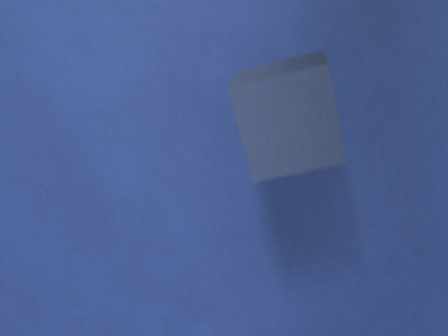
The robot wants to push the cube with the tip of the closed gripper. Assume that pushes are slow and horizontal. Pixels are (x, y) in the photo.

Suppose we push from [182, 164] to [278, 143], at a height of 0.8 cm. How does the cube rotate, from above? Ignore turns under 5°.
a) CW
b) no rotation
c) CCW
c
